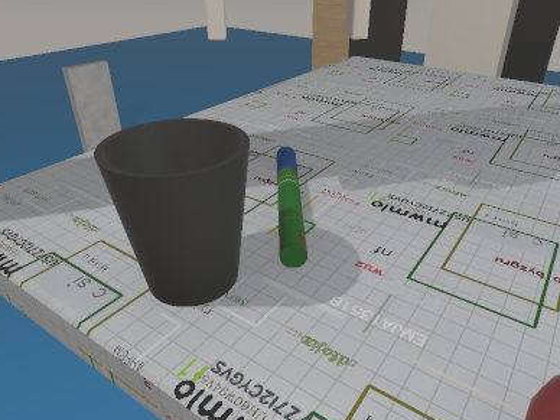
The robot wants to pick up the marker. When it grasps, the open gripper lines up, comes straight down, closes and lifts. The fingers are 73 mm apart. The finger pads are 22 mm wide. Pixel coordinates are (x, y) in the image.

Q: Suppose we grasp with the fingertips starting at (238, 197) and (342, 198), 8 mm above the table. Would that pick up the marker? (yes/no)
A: yes
